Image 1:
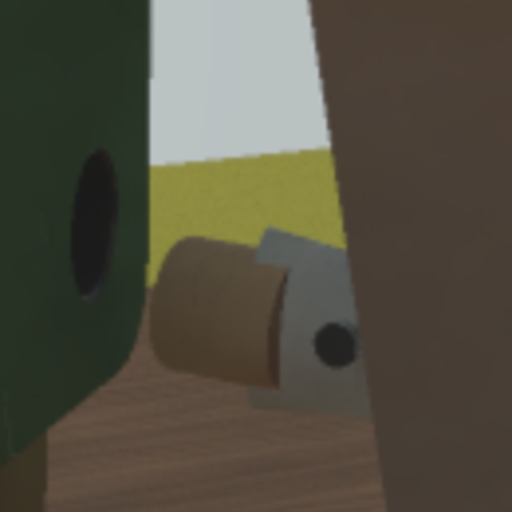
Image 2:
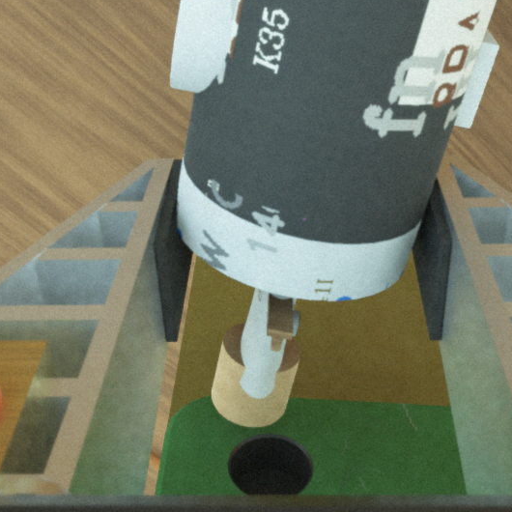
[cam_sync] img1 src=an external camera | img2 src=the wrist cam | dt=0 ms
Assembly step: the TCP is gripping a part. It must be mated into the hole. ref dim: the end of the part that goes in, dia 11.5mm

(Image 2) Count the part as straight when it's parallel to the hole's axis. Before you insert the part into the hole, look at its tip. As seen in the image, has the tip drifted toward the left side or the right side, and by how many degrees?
The left side, 9 degrees
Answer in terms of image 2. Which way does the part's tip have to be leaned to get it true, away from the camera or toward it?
Away
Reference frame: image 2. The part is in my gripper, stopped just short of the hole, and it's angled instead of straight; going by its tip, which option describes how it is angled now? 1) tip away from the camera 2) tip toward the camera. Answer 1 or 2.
2
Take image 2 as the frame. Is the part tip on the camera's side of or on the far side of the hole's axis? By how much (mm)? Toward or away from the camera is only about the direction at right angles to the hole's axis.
far side, 7 mm
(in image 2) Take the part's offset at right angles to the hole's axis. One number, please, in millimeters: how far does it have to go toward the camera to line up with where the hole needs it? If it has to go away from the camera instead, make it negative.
+7 mm
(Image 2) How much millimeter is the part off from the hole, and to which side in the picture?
4 mm to the left
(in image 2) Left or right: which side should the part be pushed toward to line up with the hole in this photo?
right
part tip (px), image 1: [177, 301]
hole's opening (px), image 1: [94, 224]
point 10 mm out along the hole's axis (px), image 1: [211, 233]
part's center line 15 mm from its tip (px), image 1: [345, 333]
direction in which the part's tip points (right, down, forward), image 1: [-0.84, -0.13, 0.53]
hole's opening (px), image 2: [270, 465]
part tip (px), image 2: [248, 401]
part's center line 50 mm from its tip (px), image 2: [326, 94]
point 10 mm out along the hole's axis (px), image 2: [274, 417]
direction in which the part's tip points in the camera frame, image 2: [-0.20, 0.84, 0.50]
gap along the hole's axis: 6 mm
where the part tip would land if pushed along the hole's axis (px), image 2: [246, 429]
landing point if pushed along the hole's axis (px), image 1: [108, 295]
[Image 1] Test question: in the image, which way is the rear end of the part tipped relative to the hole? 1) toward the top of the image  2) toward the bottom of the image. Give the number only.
2
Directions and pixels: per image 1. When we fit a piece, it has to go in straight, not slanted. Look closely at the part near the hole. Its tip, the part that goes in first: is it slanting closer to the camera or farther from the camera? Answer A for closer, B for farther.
B
